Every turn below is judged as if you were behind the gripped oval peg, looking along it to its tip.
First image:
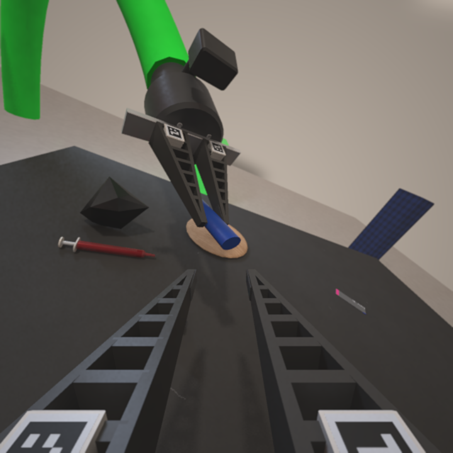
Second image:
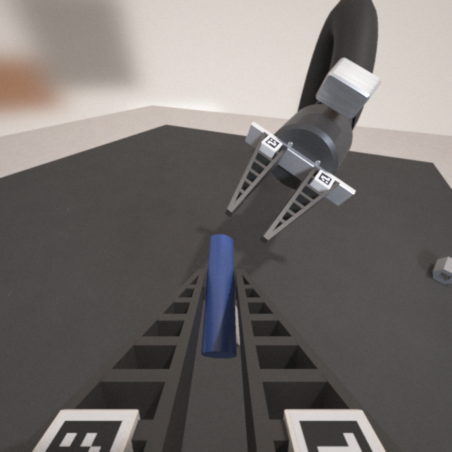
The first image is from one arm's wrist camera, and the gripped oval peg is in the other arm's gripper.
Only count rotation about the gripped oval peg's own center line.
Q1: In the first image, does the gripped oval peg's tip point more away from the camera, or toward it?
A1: Toward
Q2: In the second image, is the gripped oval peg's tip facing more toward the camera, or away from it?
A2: Away
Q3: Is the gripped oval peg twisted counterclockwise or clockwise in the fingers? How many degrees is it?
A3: Clockwise, 17°
